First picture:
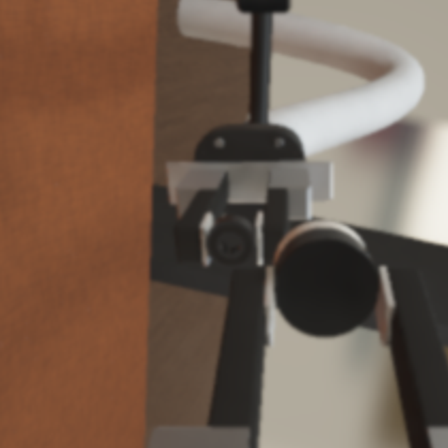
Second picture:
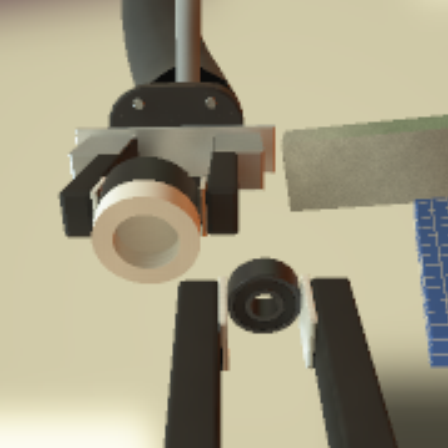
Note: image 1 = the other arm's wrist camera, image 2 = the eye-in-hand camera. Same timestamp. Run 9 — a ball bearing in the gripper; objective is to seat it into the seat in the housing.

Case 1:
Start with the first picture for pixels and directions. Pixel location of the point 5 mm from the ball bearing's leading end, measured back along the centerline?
[231, 241]

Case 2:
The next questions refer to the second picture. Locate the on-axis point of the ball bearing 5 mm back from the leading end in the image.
[264, 299]

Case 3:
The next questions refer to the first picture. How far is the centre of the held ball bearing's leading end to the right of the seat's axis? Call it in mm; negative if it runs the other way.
-33.6

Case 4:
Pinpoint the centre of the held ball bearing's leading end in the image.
[230, 245]

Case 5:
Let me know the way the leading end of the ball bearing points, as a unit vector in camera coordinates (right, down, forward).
[0.01, 0.44, -0.90]

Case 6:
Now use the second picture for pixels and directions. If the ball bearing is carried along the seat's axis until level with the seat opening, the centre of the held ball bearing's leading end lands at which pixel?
[256, 235]

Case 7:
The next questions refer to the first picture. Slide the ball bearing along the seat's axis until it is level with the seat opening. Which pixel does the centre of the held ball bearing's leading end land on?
[224, 264]

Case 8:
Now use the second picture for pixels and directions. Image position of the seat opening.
[146, 242]

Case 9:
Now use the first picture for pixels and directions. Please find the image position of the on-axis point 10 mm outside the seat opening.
[319, 258]

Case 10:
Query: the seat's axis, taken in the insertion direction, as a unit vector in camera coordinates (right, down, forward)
[0.03, 0.37, -0.93]

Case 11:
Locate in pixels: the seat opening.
[321, 266]

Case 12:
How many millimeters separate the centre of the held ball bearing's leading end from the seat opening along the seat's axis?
25.0 mm

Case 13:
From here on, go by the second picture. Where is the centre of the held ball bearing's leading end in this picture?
[263, 288]

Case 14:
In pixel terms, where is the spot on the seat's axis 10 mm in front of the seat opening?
[144, 263]

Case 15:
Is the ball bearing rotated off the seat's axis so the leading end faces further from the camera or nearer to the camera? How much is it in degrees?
4° further

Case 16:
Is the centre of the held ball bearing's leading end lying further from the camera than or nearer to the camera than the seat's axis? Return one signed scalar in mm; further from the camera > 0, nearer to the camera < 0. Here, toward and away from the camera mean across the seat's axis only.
-3.0

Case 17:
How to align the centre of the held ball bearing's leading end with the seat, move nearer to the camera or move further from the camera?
Further
